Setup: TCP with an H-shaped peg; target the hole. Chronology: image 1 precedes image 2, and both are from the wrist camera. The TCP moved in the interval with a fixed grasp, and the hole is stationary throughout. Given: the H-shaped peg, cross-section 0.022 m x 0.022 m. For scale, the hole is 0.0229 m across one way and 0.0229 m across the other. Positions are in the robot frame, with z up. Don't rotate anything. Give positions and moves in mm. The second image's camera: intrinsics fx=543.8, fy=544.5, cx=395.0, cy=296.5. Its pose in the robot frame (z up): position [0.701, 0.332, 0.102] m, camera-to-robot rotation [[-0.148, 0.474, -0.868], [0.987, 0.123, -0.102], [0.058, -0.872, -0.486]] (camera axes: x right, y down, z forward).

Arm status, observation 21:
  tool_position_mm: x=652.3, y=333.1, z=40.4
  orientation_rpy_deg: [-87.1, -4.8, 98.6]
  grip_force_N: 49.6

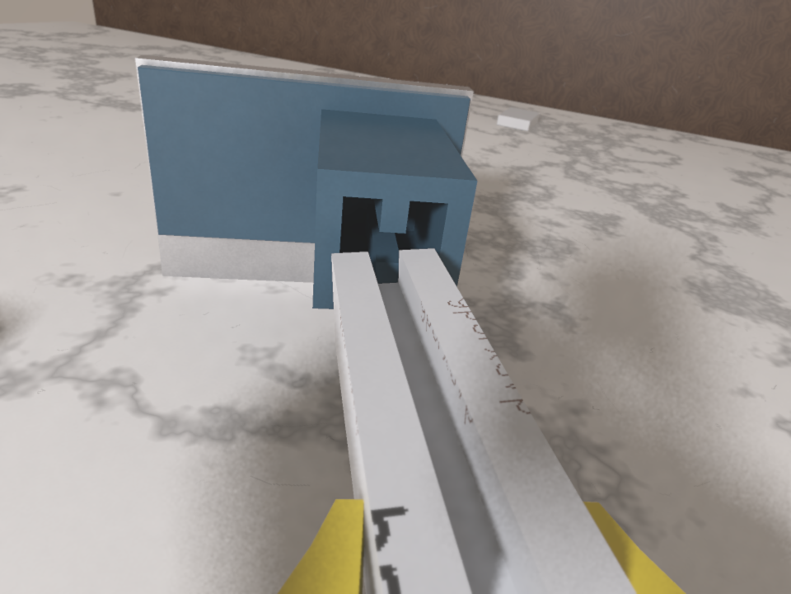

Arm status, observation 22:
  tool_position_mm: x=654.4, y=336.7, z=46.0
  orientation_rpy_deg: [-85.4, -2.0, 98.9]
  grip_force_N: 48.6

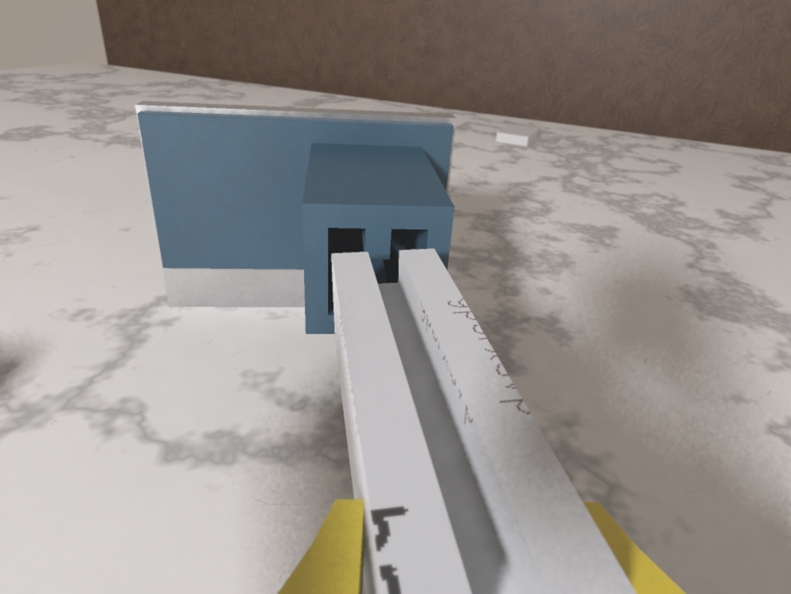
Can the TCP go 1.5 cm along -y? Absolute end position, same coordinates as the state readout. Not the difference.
x=654.4, y=321.7, z=46.0
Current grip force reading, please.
48.6 N
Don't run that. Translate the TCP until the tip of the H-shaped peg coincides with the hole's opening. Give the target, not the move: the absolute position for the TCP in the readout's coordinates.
x=644.7, y=333.4, z=46.6
